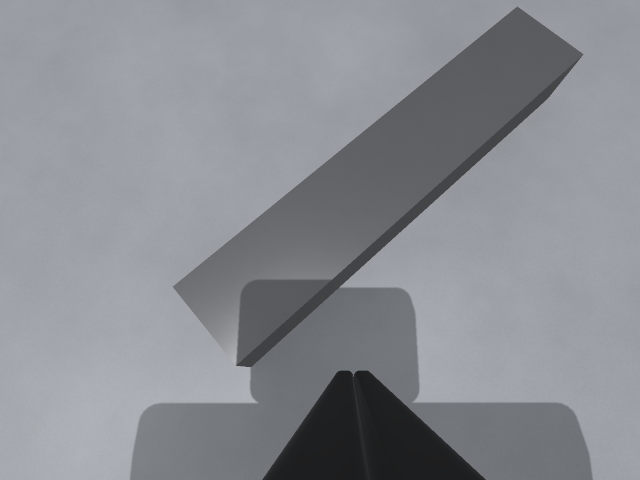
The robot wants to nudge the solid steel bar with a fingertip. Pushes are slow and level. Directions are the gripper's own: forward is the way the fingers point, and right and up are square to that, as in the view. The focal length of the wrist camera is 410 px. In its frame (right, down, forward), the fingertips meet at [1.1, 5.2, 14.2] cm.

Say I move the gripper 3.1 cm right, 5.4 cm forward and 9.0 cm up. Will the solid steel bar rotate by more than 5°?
No.

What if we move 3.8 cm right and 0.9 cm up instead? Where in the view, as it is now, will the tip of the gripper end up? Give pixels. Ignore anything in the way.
[466, 368]

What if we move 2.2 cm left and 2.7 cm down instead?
[290, 458]
